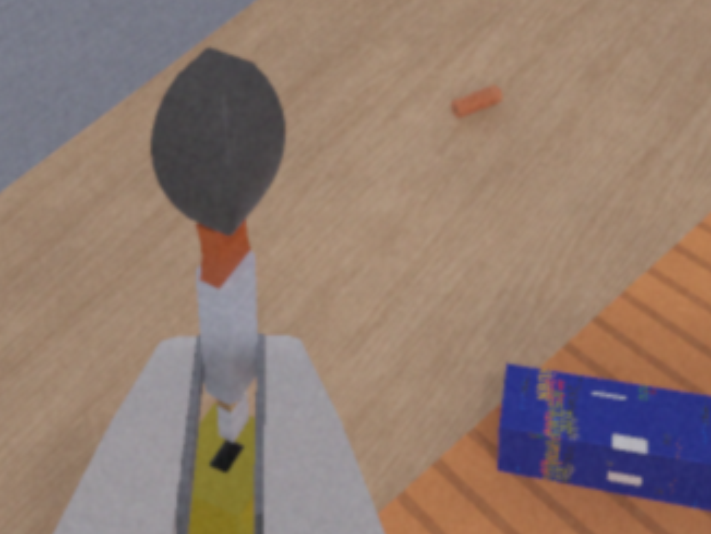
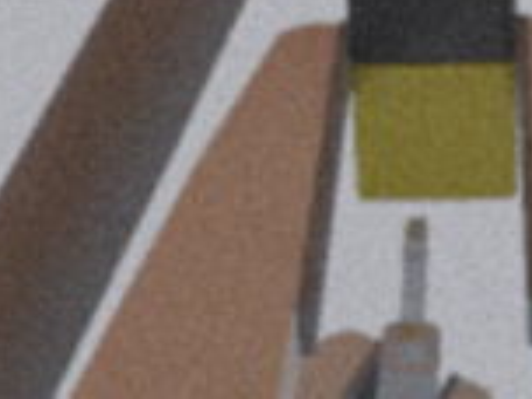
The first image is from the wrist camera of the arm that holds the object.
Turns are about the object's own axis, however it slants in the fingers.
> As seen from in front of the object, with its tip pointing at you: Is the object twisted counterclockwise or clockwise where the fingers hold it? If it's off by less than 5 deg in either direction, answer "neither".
Counterclockwise

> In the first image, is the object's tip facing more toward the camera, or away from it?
Away

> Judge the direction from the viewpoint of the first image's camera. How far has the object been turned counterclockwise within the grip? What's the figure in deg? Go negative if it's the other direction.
-31

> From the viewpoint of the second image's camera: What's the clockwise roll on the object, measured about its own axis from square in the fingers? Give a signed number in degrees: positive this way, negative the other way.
-31

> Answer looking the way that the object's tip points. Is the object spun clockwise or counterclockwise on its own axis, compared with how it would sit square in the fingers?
Clockwise

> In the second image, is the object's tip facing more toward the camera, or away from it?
Toward
